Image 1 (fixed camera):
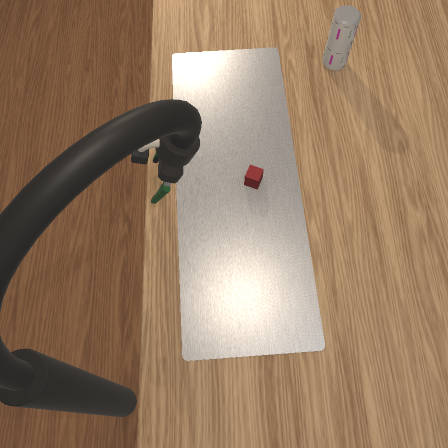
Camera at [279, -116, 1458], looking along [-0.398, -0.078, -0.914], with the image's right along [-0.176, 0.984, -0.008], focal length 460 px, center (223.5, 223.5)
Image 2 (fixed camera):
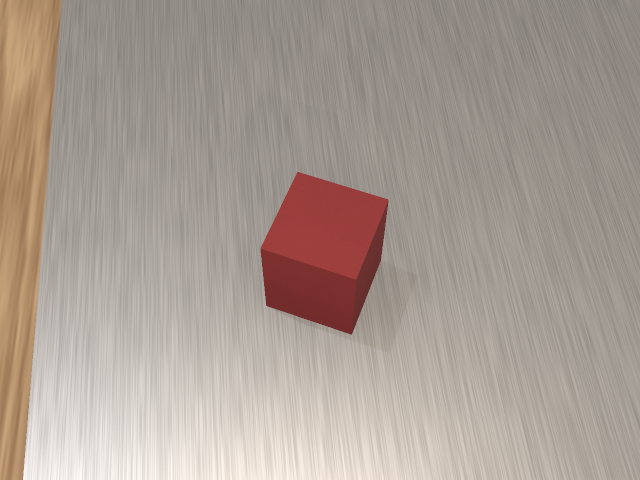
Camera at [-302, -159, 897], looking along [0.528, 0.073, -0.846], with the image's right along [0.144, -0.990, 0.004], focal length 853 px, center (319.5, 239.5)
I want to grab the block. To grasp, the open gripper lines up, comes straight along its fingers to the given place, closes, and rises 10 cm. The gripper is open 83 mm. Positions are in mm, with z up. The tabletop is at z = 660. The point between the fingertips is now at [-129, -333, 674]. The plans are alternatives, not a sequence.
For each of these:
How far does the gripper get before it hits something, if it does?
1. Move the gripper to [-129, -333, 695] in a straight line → All the way
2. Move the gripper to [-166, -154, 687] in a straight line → All the way
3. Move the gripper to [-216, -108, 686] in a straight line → About 182 mm
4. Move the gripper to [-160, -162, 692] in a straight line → All the way
